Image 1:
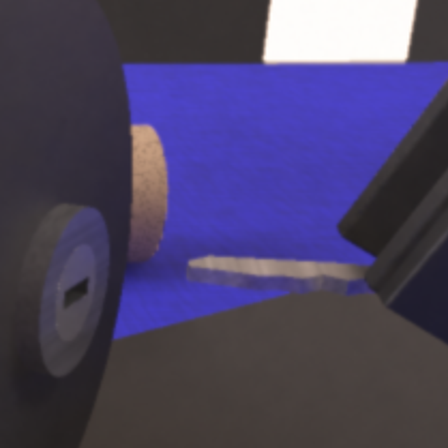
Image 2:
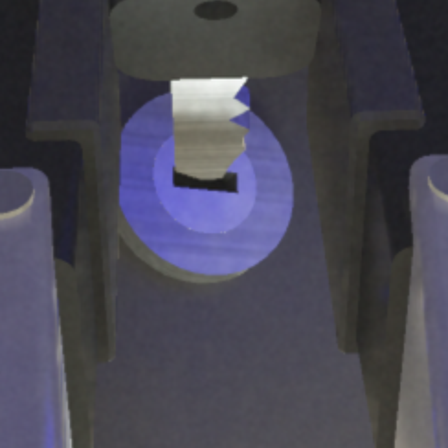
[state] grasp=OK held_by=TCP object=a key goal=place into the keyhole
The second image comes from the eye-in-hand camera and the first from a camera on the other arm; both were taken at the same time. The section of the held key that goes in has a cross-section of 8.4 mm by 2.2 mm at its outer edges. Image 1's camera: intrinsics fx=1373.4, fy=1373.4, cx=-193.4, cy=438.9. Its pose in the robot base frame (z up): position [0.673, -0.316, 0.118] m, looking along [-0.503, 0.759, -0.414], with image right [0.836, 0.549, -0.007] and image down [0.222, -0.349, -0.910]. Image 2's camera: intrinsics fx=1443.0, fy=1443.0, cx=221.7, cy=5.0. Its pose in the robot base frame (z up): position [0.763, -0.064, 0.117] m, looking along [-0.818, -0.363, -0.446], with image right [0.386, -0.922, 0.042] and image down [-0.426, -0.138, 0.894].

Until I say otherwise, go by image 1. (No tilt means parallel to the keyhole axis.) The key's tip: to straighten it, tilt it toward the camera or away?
Away, by 21°.
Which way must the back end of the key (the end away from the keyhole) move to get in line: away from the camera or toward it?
Toward it
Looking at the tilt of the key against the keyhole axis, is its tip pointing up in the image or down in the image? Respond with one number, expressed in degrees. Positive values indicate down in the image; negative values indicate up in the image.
7
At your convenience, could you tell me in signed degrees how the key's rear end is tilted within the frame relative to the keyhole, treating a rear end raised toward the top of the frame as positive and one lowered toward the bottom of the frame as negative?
+7°
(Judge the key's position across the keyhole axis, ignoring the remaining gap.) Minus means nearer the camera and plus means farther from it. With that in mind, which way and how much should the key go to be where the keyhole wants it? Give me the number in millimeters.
-3.8 mm
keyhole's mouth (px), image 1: (75, 292)
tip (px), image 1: (188, 271)
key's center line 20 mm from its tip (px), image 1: (334, 279)
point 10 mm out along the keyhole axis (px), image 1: (140, 304)
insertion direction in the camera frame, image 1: [-0.84, -0.22, 0.50]
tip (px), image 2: (210, 169)
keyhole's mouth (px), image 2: (205, 179)
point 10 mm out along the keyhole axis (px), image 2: (235, 153)
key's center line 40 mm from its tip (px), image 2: (214, 21)
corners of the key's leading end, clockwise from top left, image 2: (199, 161), (221, 160), (221, 178), (200, 179)
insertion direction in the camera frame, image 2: [-0.39, 0.43, 0.82]
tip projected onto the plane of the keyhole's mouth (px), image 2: (167, 208)
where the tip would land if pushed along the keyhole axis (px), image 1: (92, 255)
